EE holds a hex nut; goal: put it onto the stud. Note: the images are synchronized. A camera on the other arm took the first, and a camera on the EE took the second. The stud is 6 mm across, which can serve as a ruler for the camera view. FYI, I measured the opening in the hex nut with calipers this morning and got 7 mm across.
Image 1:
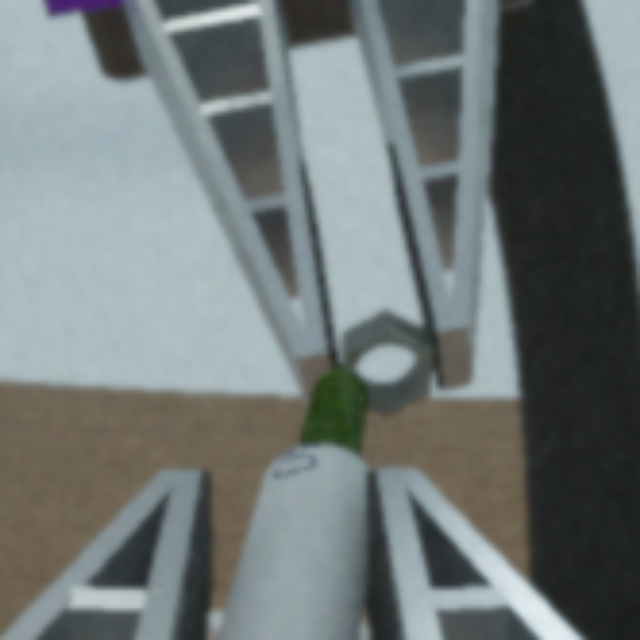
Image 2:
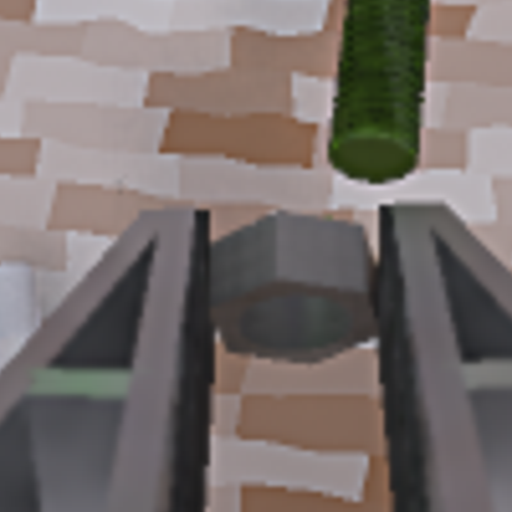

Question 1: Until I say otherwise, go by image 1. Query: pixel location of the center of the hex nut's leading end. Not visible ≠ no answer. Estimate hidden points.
[388, 375]

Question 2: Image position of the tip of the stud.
[340, 393]

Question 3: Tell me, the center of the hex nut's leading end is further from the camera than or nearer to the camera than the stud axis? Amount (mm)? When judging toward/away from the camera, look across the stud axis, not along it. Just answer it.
0 mm

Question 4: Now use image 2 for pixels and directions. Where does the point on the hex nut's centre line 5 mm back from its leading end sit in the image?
[295, 322]

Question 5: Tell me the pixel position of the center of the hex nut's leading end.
[294, 254]

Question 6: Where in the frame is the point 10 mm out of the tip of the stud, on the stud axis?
[357, 296]

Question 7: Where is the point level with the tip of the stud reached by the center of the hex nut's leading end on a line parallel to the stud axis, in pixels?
[306, 169]

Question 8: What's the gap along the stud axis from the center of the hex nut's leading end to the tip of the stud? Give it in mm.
6 mm

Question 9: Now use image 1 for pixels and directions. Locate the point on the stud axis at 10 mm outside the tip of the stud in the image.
[349, 352]

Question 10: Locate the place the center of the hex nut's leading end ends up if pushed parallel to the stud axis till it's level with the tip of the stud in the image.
[384, 403]

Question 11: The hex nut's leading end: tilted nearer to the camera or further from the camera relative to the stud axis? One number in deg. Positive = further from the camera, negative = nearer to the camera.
0

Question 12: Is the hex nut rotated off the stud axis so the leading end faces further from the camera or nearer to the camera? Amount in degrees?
0 deg

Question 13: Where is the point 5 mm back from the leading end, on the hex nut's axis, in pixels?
[384, 354]

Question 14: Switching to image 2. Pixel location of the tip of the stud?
[372, 160]
